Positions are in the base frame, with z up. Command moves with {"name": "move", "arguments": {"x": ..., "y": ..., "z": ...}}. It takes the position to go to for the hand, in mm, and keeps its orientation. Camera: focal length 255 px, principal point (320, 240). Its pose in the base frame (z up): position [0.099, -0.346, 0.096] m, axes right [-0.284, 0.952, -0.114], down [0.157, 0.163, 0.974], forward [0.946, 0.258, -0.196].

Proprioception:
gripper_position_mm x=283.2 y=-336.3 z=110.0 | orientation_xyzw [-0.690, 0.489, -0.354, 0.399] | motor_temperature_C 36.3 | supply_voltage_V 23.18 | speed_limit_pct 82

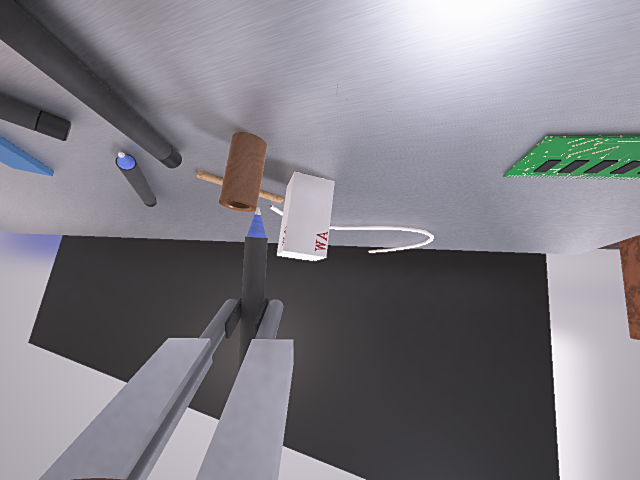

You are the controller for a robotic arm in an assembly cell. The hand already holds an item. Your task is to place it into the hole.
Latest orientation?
[-0.690, 0.489, -0.354, 0.399]
